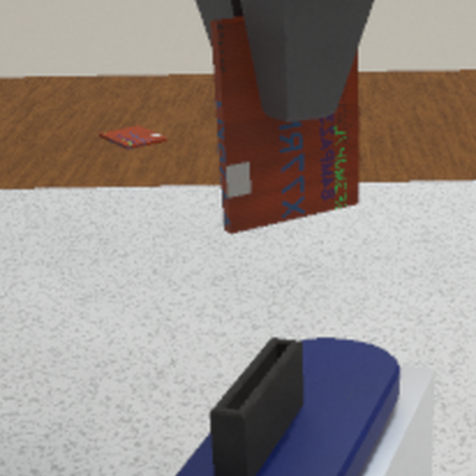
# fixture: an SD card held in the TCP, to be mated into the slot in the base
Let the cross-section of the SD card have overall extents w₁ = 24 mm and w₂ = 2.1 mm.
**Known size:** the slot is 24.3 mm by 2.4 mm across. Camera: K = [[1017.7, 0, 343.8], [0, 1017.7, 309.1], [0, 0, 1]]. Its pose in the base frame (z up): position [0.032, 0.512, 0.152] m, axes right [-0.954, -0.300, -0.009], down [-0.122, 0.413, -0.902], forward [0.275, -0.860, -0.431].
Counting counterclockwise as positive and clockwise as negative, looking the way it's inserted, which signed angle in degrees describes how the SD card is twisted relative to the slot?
-39°

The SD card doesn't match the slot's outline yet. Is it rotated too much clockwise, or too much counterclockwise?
It's rotated too much clockwise.

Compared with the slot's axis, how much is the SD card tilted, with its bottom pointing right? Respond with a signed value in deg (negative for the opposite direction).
0

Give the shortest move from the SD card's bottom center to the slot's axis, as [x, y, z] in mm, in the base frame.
[7.5, 0.0, 0.0]
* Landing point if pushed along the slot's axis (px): (298, 379)

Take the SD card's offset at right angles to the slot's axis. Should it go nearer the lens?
No

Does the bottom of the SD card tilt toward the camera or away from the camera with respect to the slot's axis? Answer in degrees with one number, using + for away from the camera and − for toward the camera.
0
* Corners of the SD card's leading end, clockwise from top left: (223, 231), (351, 201), (359, 204), (230, 235)

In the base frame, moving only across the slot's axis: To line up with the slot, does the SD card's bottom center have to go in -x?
No
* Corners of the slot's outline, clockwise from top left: (276, 341), (289, 343), (237, 408), (224, 406)
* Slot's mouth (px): (258, 373)
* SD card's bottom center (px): (293, 217)

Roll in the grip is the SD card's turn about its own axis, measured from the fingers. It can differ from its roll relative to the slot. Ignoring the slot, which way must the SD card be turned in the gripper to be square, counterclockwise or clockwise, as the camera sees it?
It must be turned counterclockwise in the gripper.

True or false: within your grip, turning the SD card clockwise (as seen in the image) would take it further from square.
True

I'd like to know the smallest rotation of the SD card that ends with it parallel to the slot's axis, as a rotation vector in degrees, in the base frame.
[0, 0, 0]
